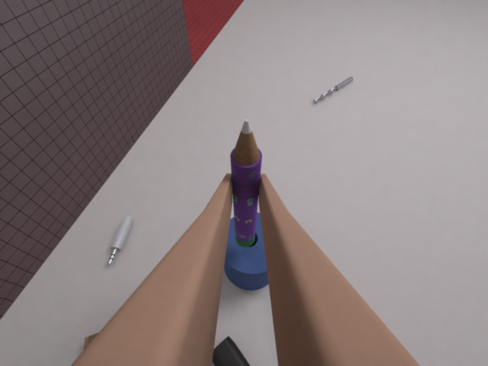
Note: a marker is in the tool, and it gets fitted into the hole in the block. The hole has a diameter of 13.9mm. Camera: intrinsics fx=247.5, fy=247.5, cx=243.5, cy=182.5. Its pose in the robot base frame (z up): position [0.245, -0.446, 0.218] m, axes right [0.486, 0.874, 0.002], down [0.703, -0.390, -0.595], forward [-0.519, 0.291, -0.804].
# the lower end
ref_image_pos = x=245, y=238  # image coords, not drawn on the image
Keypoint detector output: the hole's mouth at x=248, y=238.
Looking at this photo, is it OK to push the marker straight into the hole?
Not yet. Shift the marker 2 mm to the right and 8 mm away from the viewer. Then push it straight in.
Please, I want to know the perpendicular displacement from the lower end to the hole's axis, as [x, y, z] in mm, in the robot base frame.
[-5.4, 5.9, 0.0]
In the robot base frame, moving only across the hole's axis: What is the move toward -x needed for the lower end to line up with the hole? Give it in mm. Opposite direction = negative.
5
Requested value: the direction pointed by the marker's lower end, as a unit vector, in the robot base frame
[0.00, 0.00, -1.00]
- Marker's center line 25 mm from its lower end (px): x=245, y=220
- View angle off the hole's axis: 24°
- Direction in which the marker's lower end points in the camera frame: [0.00, 0.60, 0.80]
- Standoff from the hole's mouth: 17 mm
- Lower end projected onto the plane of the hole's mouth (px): x=244, y=248
